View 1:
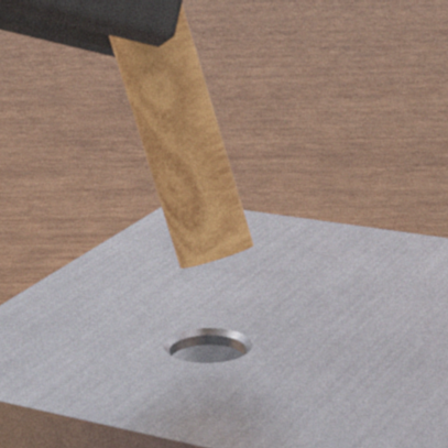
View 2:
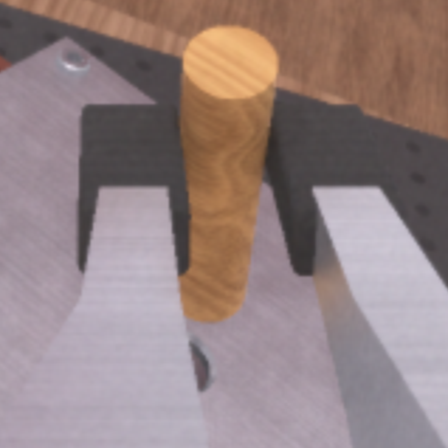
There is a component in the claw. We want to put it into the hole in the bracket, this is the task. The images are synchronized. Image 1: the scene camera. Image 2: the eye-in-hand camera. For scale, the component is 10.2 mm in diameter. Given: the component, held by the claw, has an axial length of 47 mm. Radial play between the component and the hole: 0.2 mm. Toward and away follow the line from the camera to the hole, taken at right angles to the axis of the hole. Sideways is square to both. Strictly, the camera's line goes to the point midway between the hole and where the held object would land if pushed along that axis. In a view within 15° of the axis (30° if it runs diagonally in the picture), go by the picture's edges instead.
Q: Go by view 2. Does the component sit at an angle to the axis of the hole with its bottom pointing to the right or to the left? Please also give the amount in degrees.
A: right, 11 degrees
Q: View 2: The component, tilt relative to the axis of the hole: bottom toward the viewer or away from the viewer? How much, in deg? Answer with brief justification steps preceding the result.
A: If it were straight, the component would be seen about 49° from end-on
It's seen about 31° from end-on
Its rear end leans 49 - 31 = 18° toward the viewer, so its bottom points away from the viewer
So: away, 18 degrees
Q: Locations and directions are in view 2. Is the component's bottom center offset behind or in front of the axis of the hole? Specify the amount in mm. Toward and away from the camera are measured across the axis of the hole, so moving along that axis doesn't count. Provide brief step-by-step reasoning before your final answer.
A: View 2: bottom at (207, 288), hole at (175, 358)
View 1: bottom at (216, 256), hole at (207, 345)
Let g be the gap along the axis, d the offset away from view 2's camera, and s the offset to the right in view 2
s ≈ -0.5 mm
In view 2 it looks 10.0 mm out along the axis: 0.72 g + 0.7 d = 10.0
In view 1 it looks 1.3 mm across the axis (right is positive): 0.98 d - 0.2 s = 1.3
Solving: g = 12.7 mm, d = 1.2 mm
So: behind, 1.2 mm
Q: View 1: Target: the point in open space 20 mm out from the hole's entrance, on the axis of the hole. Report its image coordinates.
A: (206, 205)
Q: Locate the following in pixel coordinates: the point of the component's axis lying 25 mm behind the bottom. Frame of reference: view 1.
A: (161, 73)
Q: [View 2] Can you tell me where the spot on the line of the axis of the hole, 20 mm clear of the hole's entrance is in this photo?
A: (226, 258)
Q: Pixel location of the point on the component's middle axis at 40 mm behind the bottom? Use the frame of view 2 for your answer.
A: (226, 101)
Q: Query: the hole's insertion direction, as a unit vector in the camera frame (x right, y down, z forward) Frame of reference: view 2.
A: [-0.30, 0.76, 0.57]
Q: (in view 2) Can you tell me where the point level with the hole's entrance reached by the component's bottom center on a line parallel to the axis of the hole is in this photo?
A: (175, 351)
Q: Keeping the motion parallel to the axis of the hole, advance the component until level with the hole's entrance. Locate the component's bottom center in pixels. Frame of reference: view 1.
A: (217, 344)
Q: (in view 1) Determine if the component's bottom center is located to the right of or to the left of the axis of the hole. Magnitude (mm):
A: right, 1.3 mm
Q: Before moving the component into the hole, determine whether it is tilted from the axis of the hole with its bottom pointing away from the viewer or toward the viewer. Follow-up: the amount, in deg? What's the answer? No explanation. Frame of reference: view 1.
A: toward, 15 degrees
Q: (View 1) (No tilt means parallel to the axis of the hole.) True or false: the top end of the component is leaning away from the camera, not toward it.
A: True
